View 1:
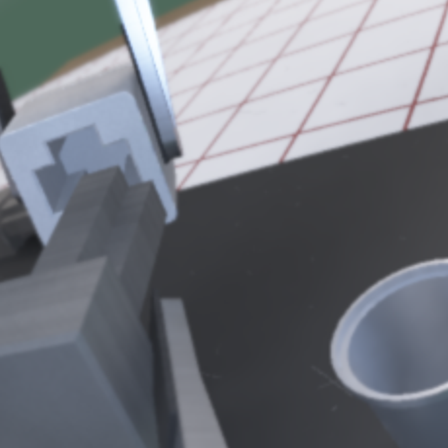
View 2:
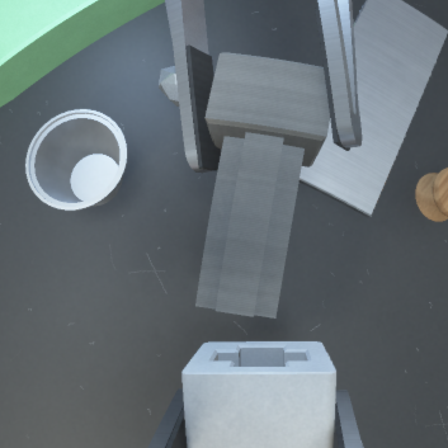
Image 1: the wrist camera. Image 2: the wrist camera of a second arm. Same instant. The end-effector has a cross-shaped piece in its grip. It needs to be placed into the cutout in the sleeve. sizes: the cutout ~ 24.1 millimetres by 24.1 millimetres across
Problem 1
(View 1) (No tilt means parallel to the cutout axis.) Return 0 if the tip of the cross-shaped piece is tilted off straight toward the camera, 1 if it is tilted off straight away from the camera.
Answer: 0
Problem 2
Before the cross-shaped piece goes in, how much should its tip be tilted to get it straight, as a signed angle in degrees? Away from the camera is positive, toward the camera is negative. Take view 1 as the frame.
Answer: +8°
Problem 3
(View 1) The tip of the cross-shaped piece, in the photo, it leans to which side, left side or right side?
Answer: right
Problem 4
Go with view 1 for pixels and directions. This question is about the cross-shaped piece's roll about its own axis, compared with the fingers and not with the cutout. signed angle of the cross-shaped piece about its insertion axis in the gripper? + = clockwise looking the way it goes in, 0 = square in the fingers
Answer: -26°
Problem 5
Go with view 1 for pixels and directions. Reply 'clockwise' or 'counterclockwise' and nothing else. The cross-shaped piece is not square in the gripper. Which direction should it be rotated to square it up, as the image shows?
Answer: clockwise
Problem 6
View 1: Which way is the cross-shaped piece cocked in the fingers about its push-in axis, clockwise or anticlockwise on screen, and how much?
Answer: anticlockwise, 26°
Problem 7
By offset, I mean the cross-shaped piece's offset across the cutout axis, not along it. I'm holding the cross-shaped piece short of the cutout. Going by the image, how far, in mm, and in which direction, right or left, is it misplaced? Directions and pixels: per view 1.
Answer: 9 mm, right
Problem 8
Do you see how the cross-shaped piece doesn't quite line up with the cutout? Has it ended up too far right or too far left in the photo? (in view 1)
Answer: It's ended up too far right.
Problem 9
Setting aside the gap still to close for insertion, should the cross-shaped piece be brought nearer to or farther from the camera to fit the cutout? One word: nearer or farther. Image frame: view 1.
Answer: nearer
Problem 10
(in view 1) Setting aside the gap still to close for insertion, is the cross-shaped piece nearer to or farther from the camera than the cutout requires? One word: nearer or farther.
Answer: farther
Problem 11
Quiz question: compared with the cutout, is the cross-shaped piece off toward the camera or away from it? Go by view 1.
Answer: Away from it
